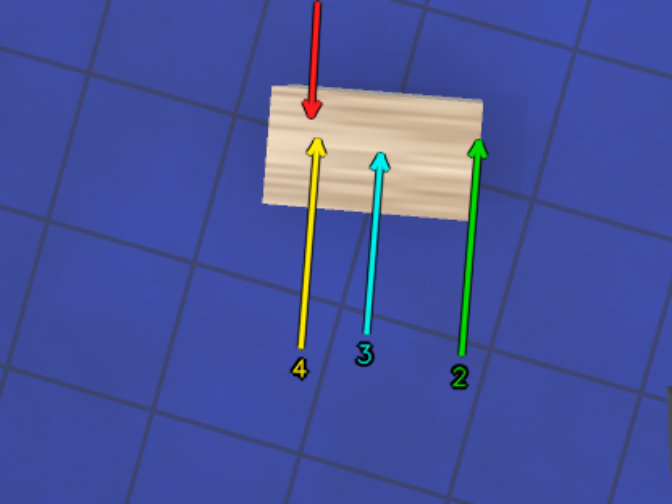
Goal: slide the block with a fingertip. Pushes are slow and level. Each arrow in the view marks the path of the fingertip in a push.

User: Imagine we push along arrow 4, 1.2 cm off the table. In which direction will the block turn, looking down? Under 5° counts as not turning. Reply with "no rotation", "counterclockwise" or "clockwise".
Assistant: clockwise
